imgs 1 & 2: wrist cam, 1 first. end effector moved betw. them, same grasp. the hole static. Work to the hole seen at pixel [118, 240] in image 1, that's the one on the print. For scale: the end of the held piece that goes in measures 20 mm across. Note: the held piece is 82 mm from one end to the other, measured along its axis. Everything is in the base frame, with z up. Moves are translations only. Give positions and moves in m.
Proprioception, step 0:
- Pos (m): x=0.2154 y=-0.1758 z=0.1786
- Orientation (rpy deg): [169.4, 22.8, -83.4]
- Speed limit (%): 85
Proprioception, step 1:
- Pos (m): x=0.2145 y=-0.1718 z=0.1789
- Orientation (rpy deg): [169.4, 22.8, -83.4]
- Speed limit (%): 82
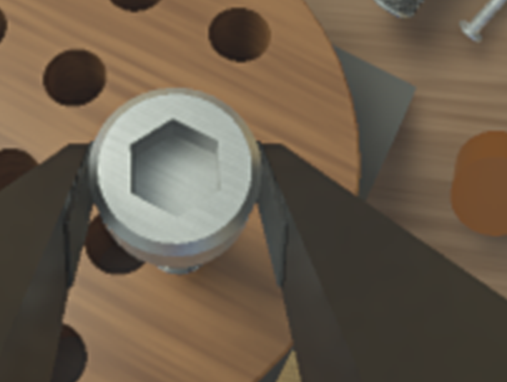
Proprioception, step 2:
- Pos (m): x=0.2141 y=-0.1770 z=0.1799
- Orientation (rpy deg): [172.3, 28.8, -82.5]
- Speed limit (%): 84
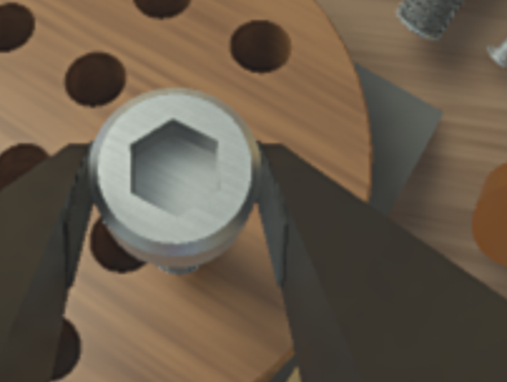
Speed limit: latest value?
84%
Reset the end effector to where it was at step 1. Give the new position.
x=0.2145 y=-0.1718 z=0.1789
